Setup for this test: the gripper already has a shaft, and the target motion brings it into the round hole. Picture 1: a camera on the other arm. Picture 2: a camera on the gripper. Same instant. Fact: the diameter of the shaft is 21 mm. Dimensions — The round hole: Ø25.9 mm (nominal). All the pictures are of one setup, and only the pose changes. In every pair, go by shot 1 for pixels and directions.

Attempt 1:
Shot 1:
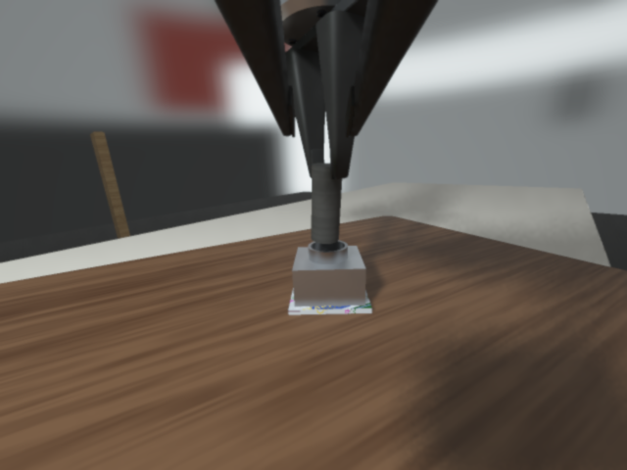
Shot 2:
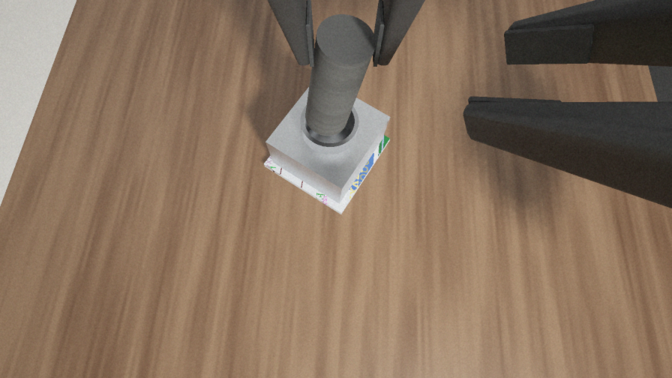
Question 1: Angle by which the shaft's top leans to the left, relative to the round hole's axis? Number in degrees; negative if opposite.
-3
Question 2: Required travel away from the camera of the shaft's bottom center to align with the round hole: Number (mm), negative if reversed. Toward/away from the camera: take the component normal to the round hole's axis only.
-0.8
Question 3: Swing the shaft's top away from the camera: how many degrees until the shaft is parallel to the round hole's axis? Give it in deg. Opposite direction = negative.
6
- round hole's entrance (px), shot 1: [327, 245]
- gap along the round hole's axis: 5.7 mm

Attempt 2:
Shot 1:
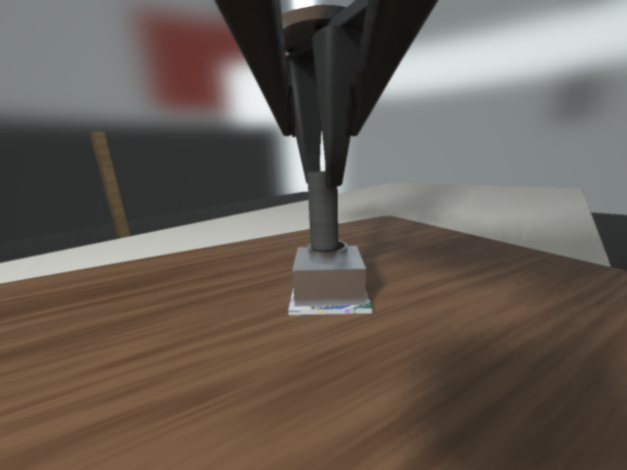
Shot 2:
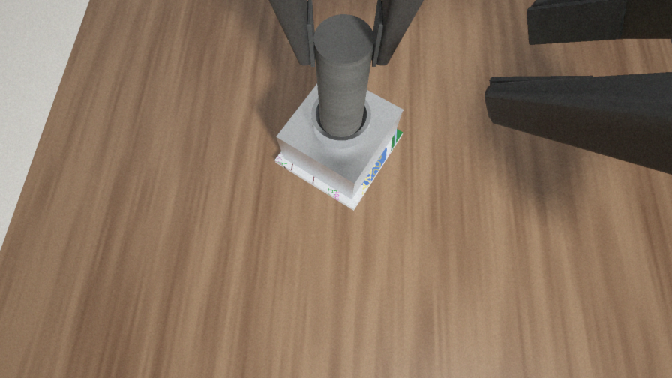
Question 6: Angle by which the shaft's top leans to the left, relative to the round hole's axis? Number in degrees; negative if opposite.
0
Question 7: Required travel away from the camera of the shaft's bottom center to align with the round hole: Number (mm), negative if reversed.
1.6
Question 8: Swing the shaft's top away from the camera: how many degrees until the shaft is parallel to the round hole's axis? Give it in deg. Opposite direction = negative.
0
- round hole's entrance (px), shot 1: [327, 245]
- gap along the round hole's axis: 0.7 mm
